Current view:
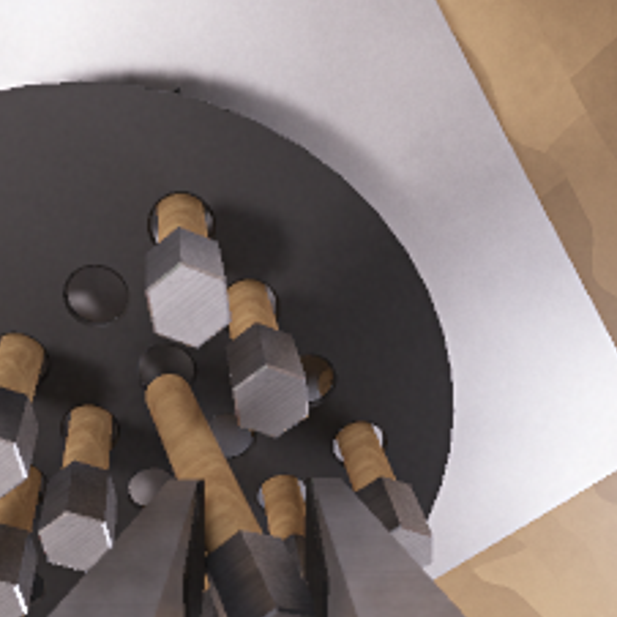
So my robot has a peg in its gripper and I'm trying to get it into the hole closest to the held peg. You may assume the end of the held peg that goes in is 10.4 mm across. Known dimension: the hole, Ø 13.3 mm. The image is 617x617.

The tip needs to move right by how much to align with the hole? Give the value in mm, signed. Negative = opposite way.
0
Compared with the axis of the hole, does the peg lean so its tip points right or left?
left
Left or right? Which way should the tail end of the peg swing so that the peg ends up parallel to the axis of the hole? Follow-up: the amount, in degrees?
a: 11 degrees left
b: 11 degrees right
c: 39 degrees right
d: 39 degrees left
a
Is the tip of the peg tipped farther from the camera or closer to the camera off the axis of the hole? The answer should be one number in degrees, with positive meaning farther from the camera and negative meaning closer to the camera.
-1
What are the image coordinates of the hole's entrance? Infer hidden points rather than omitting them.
(166, 372)
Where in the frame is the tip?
(167, 394)
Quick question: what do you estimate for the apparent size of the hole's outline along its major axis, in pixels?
55
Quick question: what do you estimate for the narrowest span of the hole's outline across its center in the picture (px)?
50
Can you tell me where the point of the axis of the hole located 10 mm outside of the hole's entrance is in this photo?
(167, 391)
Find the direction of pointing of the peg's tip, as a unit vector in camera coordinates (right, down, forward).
[-0.29, -0.58, 0.76]
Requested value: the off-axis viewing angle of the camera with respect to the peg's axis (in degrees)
30
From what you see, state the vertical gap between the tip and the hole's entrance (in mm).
12
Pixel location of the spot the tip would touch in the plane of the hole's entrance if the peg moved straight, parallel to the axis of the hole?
(167, 372)
